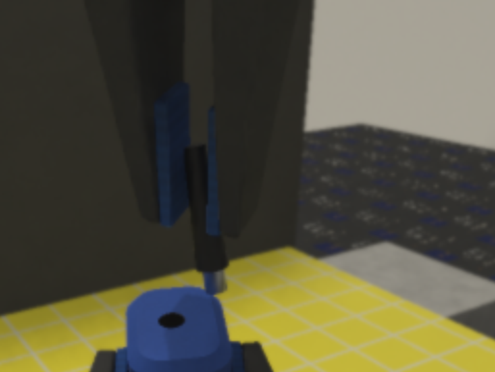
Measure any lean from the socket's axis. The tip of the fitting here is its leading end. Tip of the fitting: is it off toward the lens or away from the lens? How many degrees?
Toward the lens, 13°
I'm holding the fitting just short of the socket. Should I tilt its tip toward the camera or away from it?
Away from the camera.
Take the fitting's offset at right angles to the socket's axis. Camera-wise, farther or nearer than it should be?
Farther
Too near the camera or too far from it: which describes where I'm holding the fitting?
Too far from it.
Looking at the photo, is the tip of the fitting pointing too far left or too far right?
It's pointing too far right.
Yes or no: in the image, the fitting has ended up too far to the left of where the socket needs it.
No
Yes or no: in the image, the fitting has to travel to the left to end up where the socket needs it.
Yes
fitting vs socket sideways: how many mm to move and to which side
9.5 mm, left
